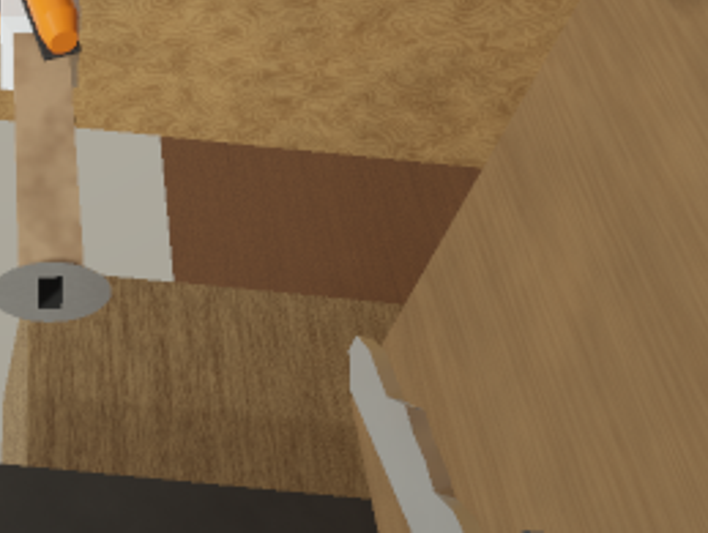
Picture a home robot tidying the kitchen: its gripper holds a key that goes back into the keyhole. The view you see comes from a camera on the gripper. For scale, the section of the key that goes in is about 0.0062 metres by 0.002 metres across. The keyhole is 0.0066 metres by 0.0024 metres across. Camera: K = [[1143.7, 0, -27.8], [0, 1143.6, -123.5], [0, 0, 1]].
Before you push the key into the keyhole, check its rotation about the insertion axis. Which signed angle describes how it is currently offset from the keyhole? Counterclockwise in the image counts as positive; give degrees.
-19.3°
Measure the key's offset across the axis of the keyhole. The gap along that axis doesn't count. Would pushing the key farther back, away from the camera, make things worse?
Yes
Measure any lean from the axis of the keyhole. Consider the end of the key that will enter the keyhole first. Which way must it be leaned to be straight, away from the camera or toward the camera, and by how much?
Toward the camera, 24.8°
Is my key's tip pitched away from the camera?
Yes.
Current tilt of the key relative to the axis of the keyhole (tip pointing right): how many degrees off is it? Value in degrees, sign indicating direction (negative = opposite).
-5.3
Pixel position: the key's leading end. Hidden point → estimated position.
[361, 345]
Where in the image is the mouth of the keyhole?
[50, 292]
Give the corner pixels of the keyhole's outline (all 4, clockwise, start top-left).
[38, 276], [63, 276], [61, 308], [38, 308]
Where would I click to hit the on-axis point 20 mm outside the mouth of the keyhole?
[60, 508]
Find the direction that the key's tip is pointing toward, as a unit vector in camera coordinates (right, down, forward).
[0.00, -0.30, 0.96]
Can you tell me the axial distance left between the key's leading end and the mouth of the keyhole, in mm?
3.8
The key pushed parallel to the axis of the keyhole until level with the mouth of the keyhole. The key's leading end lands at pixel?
[352, 308]
